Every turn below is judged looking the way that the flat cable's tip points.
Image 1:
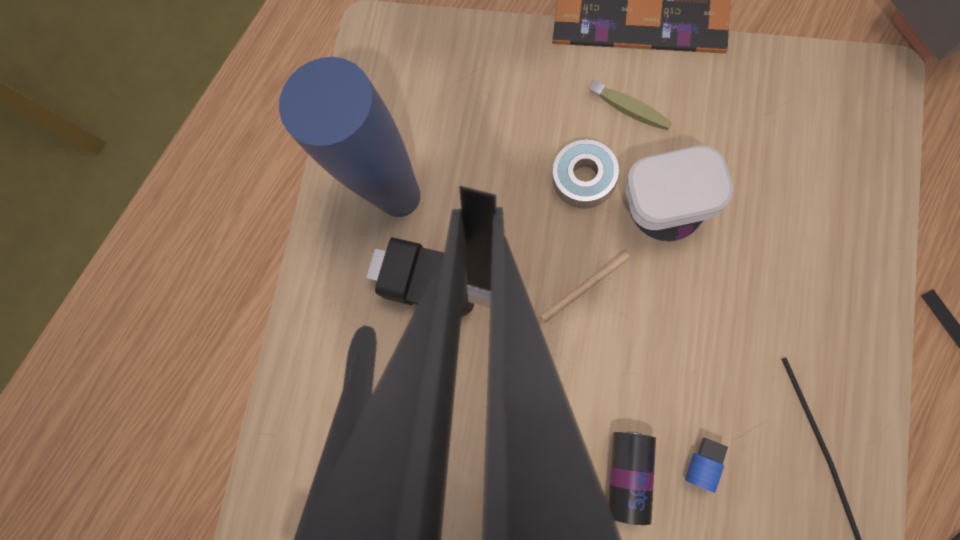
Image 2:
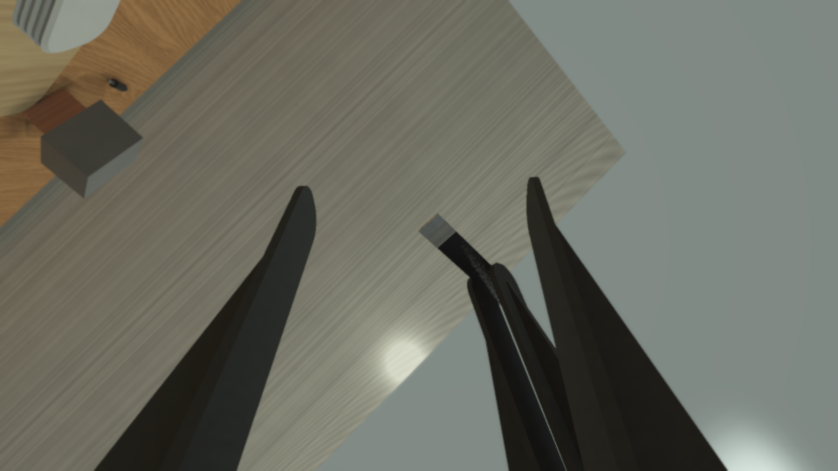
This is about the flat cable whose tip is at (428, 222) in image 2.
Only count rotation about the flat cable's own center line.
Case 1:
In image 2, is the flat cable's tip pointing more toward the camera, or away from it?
Toward

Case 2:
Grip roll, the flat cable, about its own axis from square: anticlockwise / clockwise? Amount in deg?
18 degrees clockwise
